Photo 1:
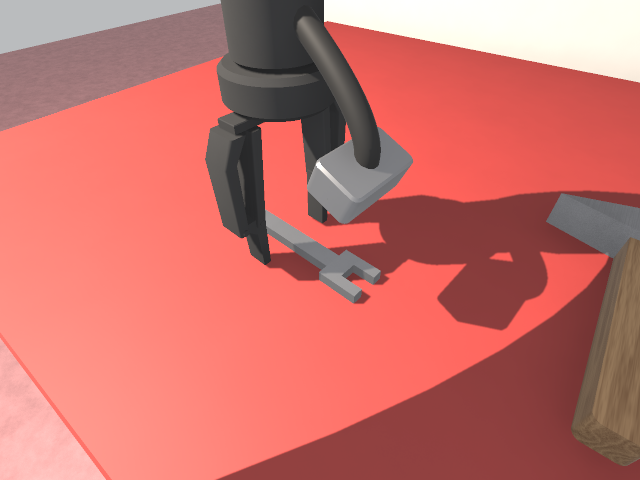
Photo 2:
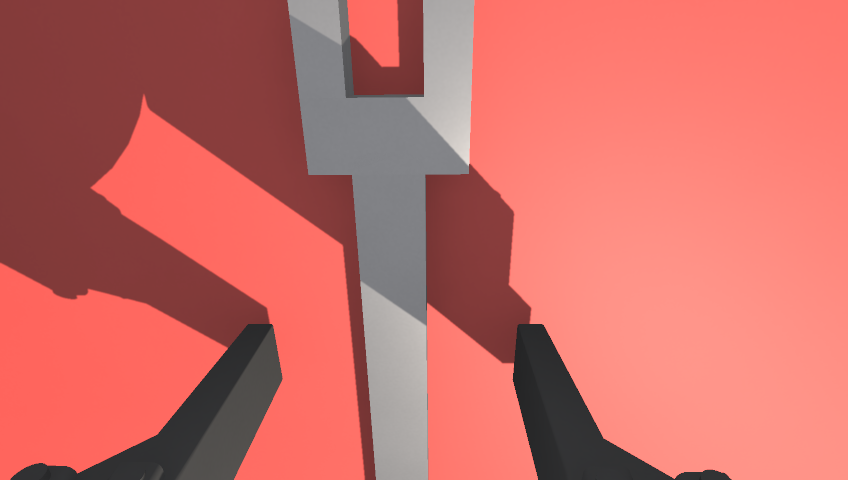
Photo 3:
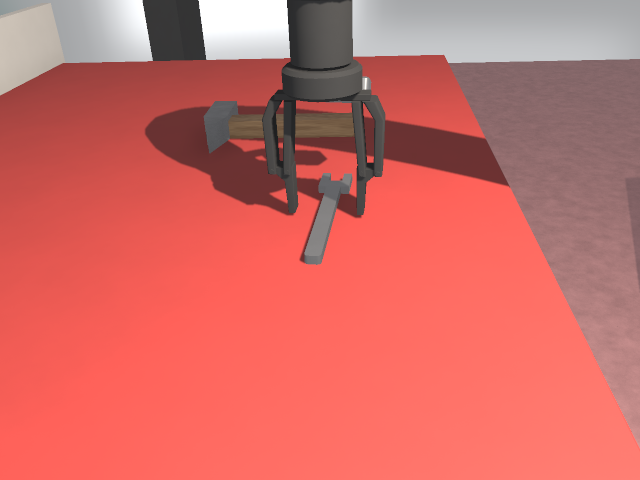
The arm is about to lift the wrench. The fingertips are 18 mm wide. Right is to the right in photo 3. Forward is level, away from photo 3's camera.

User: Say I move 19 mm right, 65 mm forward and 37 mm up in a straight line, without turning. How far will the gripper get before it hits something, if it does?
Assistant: All the way
